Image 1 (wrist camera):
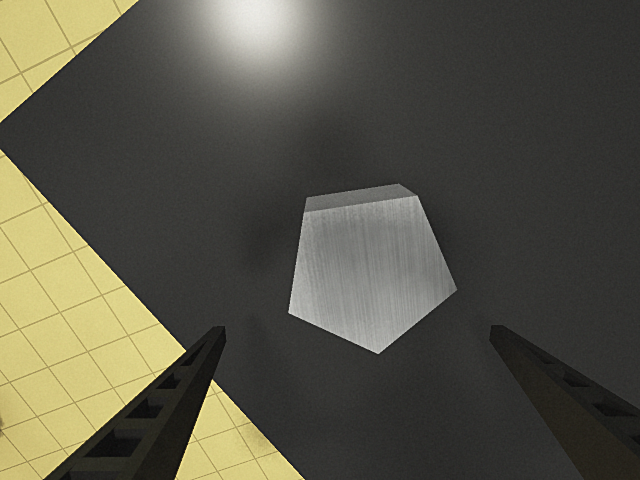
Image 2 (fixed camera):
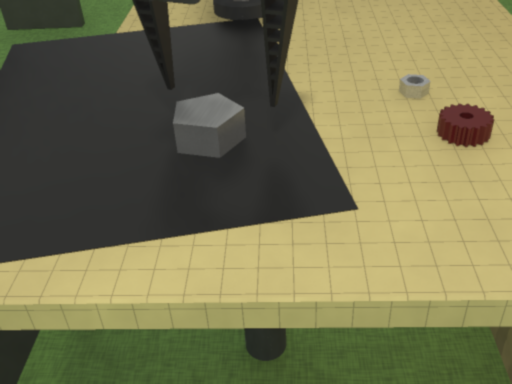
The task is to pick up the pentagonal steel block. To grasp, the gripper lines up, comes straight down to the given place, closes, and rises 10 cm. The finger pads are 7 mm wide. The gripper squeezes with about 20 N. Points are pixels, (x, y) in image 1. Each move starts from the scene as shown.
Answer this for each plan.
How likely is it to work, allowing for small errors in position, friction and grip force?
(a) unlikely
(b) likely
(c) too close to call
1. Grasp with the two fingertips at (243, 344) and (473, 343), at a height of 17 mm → a
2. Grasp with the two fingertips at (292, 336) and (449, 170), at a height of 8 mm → b
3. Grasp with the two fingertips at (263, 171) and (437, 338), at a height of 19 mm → b
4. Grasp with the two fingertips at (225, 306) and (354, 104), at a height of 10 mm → a
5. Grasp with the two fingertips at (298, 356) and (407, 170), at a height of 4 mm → b
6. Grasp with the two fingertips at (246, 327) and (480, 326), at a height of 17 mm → a
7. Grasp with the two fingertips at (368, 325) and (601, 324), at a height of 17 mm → a
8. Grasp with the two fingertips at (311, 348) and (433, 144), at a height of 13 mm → b
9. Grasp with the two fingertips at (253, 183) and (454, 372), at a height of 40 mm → a
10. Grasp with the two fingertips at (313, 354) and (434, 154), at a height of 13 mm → b
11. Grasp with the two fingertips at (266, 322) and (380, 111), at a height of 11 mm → c
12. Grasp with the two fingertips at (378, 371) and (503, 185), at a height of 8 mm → a
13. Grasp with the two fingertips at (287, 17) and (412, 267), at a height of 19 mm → a
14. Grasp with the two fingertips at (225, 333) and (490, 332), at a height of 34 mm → a
